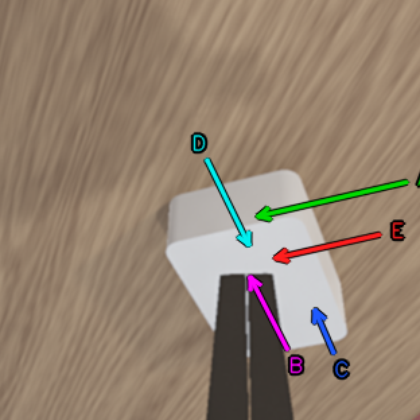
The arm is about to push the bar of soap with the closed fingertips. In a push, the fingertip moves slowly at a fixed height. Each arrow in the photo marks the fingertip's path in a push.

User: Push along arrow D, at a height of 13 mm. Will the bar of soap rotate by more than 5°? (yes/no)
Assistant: no
